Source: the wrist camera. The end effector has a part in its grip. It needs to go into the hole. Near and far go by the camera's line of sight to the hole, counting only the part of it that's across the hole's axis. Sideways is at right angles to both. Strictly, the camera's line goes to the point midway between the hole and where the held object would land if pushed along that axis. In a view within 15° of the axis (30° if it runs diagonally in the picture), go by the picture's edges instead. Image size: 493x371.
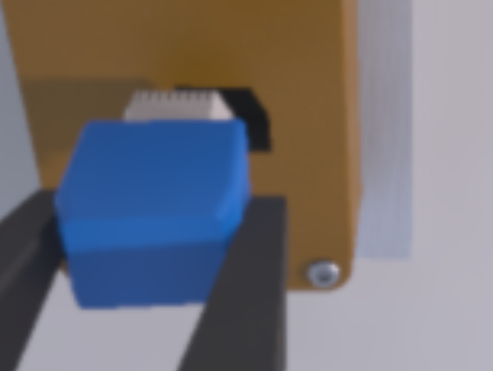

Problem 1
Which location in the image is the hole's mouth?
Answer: (216, 120)
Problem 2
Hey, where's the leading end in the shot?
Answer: (179, 125)
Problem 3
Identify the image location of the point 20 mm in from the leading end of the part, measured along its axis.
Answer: (167, 179)
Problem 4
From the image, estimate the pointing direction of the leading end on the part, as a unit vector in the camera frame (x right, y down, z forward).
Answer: [-0.16, -0.50, 0.85]
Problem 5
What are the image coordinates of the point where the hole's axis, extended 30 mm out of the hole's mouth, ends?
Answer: (180, 208)
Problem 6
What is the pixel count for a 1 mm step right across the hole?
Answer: 5.8
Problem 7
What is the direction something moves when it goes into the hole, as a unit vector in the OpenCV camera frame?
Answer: [-0.03, -0.54, 0.84]
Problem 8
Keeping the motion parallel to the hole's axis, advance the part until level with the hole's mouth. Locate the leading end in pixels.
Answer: (189, 102)
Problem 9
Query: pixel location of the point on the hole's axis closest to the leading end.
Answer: (207, 143)
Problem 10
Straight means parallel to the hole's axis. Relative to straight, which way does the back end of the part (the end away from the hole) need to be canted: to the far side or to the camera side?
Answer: Far side
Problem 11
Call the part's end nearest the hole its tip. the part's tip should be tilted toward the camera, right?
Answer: yes
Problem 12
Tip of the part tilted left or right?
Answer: Left
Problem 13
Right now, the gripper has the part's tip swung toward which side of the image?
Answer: Left
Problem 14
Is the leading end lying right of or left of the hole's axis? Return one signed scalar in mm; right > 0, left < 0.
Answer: -5.4
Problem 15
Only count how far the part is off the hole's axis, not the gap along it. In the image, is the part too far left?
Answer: Yes
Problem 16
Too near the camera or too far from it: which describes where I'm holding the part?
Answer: Too near the camera.
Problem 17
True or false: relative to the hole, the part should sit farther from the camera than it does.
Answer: True
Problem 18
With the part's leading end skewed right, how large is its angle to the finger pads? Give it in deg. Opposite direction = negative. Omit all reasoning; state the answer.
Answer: -7
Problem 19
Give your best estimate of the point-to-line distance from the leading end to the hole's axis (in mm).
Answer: 5.5
